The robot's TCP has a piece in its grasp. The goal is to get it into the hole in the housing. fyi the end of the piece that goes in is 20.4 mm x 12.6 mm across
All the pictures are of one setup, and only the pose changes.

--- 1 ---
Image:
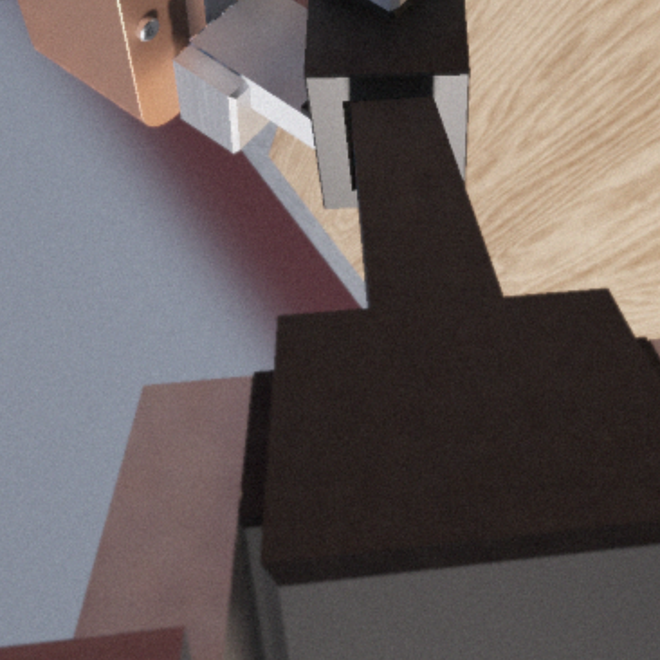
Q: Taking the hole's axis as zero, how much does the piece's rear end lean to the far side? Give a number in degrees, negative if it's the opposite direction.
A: -29

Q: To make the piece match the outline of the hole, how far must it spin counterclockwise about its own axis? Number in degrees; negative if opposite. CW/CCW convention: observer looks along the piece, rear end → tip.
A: 0
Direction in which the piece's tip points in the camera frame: [-0.12, -0.43, 0.89]

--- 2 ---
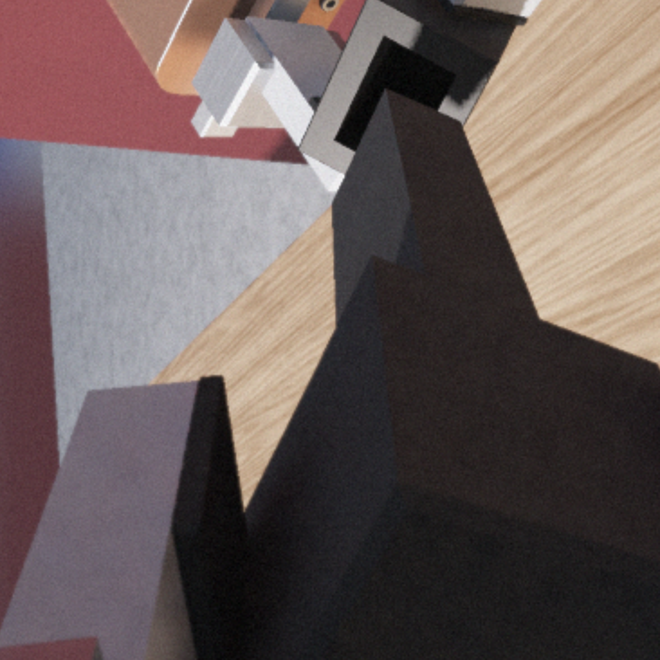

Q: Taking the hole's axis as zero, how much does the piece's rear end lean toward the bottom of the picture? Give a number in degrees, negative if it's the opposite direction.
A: 0

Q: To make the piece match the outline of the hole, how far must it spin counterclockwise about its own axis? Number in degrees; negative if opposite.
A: 0
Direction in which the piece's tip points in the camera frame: [-0.12, -0.43, 0.89]

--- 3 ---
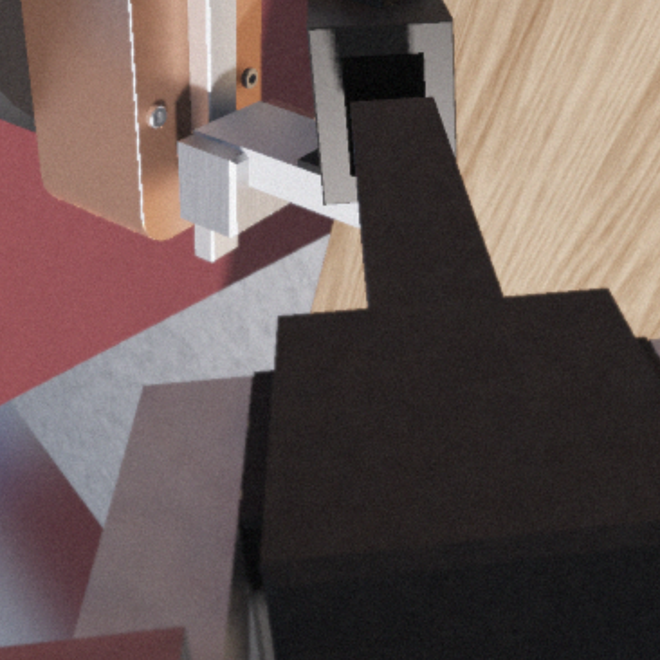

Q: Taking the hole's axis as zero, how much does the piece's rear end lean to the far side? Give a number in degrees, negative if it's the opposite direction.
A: 0

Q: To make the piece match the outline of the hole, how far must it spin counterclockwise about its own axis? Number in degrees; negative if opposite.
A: 0
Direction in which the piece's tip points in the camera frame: [-0.12, -0.43, 0.89]

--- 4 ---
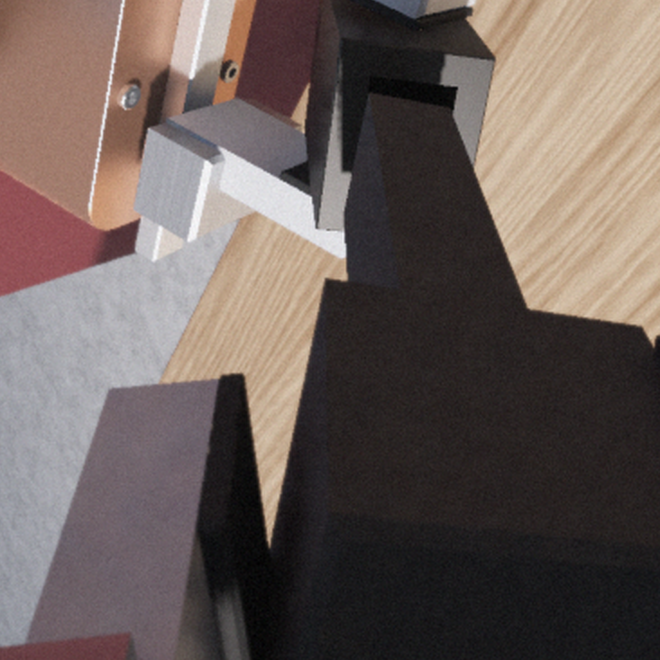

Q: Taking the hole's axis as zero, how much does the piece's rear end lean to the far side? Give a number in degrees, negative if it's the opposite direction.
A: -1

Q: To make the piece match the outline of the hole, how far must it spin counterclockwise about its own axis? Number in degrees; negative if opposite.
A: 3
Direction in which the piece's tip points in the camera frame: [-0.12, -0.43, 0.89]

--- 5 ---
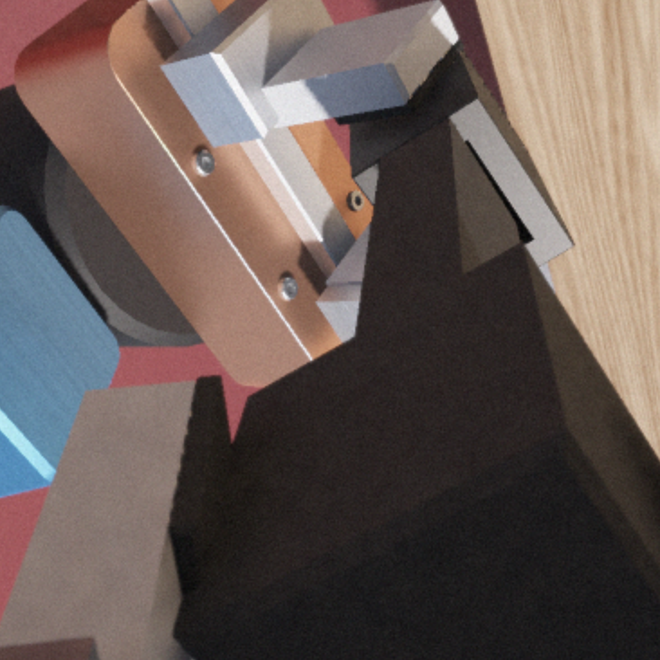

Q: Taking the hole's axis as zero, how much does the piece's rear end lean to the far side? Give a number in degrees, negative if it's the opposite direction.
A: -4

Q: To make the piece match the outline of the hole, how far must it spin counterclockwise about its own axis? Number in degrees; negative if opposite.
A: 1
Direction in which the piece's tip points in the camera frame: [-0.02, -0.37, 0.93]

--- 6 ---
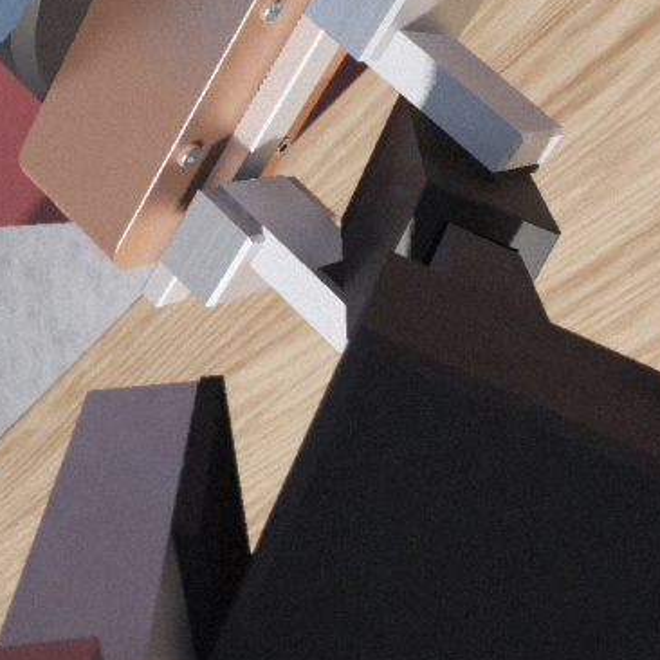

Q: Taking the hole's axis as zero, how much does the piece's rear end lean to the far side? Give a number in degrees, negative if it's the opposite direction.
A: -18

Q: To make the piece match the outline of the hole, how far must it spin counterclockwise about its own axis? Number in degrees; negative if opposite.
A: 0
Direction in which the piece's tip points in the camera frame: [0.00, -0.15, 0.99]

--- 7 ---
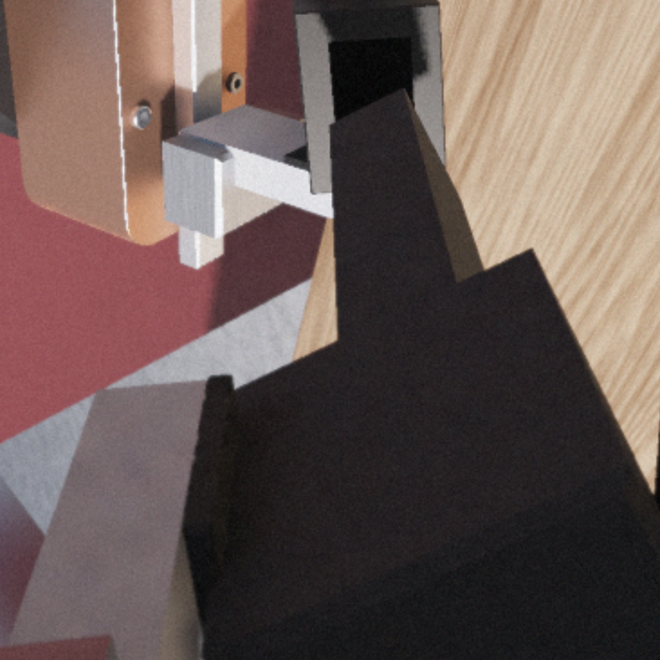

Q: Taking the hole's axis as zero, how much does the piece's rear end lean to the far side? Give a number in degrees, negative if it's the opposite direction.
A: 3

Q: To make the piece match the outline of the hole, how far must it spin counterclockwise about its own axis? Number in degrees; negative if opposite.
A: -24
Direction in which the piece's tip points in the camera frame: [-0.12, -0.43, 0.89]

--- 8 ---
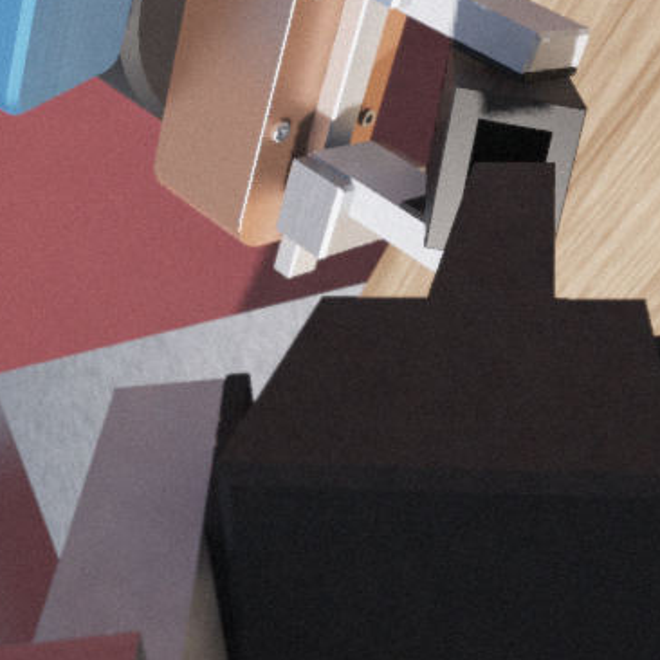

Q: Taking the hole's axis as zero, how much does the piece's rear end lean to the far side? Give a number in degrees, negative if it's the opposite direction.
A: -5

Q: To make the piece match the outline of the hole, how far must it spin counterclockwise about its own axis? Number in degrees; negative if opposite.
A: -12
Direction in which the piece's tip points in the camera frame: [0.10, -0.30, 0.95]
